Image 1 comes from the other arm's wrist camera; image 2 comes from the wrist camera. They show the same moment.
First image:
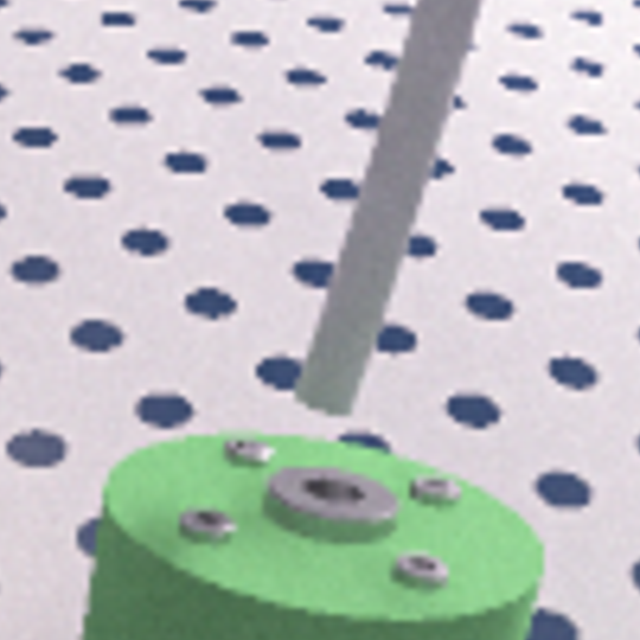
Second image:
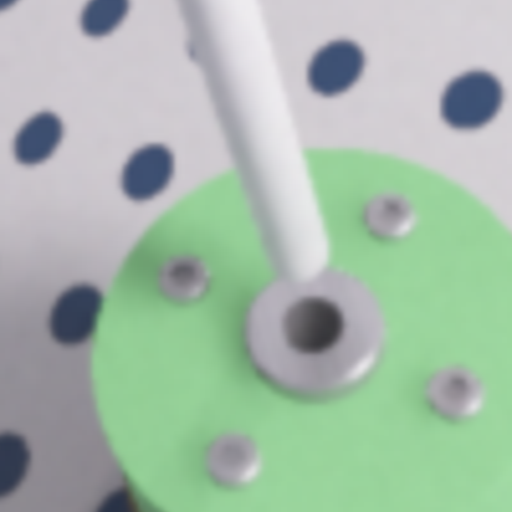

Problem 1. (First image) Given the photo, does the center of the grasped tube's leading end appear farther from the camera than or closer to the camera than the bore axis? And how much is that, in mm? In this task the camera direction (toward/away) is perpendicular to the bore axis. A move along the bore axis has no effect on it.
0.8 mm farther
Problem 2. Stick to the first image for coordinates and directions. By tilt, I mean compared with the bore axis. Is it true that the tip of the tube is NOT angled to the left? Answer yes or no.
no
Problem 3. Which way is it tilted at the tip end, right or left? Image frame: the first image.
left
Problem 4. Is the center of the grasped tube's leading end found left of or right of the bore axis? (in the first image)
left
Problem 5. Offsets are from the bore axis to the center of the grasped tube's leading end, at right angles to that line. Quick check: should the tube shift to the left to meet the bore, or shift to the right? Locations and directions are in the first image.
It should shift to the right.
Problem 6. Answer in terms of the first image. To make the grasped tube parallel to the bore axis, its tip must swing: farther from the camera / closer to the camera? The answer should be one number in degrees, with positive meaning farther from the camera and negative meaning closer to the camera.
-1
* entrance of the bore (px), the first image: x=333, y=490
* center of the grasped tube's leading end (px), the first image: x=323, y=402
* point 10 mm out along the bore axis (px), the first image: x=350, y=399
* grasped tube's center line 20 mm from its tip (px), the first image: x=383, y=220
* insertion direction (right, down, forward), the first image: [-0.10, 0.96, 0.25]
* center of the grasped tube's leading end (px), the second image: x=296, y=251
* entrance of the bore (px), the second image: x=312, y=324
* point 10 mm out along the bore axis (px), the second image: x=296, y=270
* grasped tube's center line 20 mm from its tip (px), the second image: x=266, y=158
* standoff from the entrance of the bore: 8.9 mm
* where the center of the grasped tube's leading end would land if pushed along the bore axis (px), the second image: x=311, y=300
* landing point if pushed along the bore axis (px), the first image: x=308, y=483
